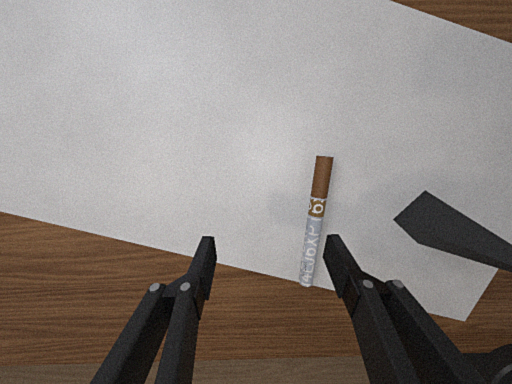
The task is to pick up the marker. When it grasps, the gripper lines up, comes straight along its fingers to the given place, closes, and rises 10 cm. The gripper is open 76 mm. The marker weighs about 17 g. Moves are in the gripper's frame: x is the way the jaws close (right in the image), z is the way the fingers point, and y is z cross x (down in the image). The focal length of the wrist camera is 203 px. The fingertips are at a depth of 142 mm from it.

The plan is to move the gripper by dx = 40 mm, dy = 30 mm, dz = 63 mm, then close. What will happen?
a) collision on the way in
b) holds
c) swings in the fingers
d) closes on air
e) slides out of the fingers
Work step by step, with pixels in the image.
Open fingertips: (267, 224) and (340, 223)
Their height above the table: 8 mm
Way in: clear.
The fingers overlap it by 11 mm from their tips.
Width at the pads: 15 mm
Once gripped, the pads press on it head-on.
Weight: about 17 g
Center of mass: (314, 223)
The pads can hold that.
Answer: b

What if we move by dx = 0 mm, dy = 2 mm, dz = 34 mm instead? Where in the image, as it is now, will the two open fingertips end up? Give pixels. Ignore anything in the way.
(222, 220) and (311, 219)

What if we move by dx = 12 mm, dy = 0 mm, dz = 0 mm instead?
(232, 247) and (341, 245)

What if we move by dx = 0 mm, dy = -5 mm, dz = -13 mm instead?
(211, 256) and (332, 254)

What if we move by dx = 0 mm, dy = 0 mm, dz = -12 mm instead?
(212, 260) and (330, 259)
